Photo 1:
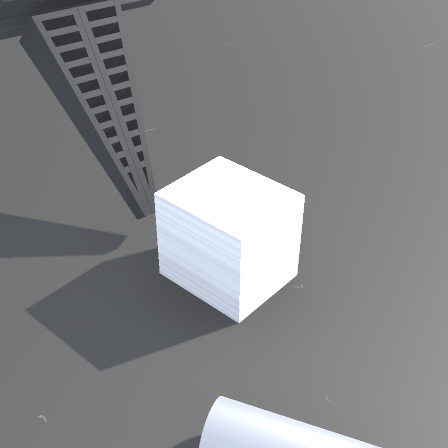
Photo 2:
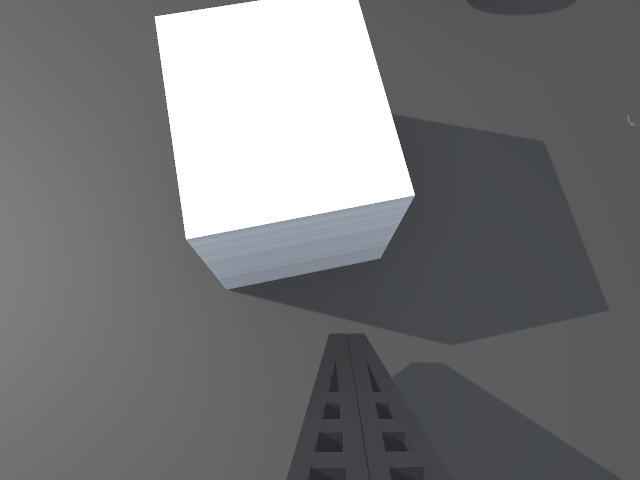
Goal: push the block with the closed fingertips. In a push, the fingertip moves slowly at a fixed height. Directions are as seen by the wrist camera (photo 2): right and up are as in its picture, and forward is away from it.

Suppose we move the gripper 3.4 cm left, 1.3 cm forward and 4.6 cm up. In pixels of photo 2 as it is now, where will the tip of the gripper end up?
(225, 184)

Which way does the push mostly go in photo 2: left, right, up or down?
up

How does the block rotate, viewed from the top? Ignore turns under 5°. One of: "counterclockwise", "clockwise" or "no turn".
clockwise

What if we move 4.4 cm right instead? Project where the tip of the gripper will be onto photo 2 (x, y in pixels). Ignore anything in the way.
(516, 354)
